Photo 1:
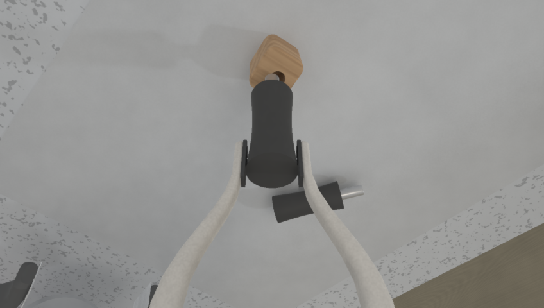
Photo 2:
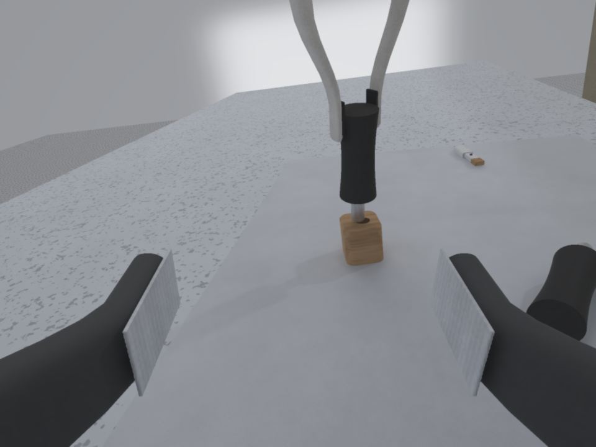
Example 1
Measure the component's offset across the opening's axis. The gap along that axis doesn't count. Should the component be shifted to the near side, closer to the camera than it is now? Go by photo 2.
No
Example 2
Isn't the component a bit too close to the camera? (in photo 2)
Yes
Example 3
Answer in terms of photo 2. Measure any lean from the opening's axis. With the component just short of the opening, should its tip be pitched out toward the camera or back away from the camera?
Out toward the camera
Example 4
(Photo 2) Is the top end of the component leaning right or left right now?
Right
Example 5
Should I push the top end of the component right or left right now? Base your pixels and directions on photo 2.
Left
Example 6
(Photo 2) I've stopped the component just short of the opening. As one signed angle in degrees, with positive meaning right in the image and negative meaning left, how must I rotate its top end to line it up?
-4°
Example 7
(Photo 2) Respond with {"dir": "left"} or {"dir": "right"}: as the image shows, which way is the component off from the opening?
{"dir": "left"}
